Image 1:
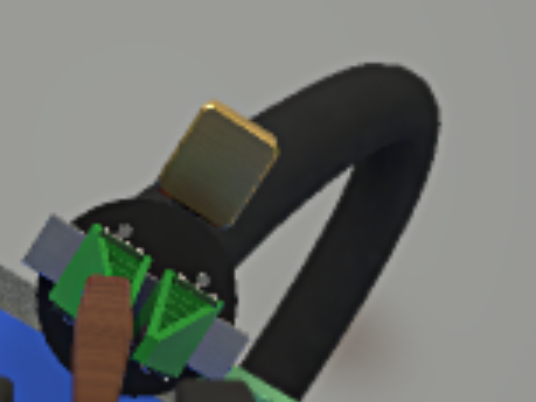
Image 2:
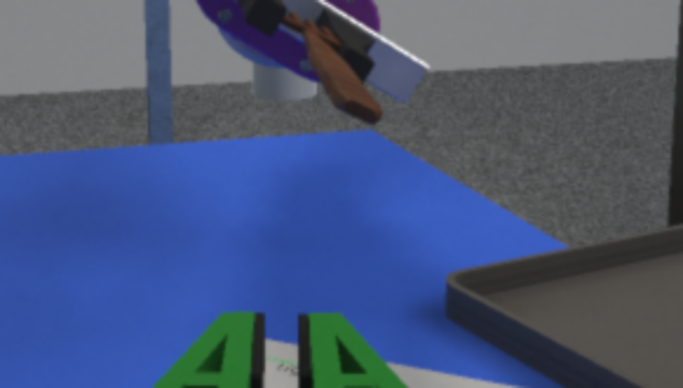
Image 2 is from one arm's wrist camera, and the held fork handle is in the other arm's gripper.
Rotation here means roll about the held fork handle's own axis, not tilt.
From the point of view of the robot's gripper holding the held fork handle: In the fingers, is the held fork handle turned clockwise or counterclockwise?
Clockwise
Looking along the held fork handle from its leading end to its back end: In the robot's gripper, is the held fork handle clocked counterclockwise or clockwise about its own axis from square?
Counterclockwise
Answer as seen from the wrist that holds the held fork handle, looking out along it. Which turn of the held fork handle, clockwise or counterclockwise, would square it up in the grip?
Counterclockwise
